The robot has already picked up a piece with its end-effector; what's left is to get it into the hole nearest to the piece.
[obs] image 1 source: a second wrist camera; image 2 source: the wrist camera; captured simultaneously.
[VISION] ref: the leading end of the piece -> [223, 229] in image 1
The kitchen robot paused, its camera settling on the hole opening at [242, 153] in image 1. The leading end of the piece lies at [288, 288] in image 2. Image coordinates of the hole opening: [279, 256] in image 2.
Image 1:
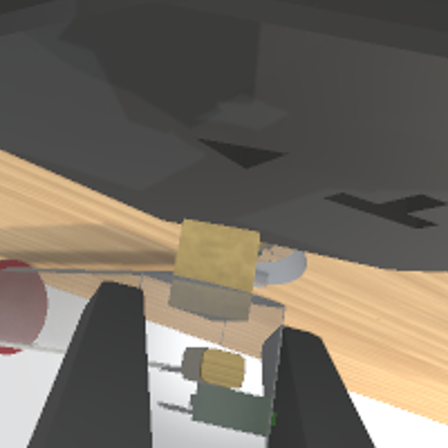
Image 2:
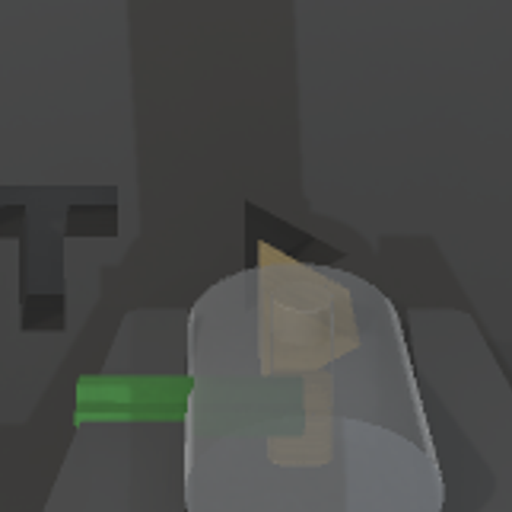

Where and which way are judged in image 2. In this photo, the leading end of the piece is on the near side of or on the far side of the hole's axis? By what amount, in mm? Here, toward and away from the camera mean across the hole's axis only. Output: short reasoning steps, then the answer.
Image 2: leading end at [288, 288], hole at [279, 256]
Image 1: leading end at [223, 229], hole at [242, 153]
Let g be the gap along the axis, d the offset away from image 2's camera, and s the offset to the right in image 2
s ≈ 0.4 mm
In image 2 it looks 2.8 mm out along the axis: 0.46 g + 0.89 d = 2.8
In image 1 it looks 9.4 mm out along the axis: 0.96 g - 0.27 d - 0.06 s = 9.4
Solving: g = 9.3 mm, d = -1.7 mm
Answer: near side, 1.7 mm

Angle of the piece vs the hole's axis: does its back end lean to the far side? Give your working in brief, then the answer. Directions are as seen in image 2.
Leading end at [288, 288]
30 mm back along its center line: [313, 490]
If it were straight, that would be at [326, 502]
The difference has a component of 13.0 px to the near side
At about 13.12 px/mm, that's 13.0 / 13.12 = 1.0 mm
Its back end leans asin(1.0 / 30) = 2° that way, so its leading end points to the far side
Answer: no

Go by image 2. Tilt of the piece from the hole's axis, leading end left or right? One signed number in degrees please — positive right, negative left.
1
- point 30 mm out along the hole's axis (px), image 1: [198, 414]
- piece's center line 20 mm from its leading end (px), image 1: [195, 407]
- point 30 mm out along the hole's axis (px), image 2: [311, 443]
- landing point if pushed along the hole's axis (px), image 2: [280, 240]
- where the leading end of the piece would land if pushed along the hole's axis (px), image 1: [236, 155]
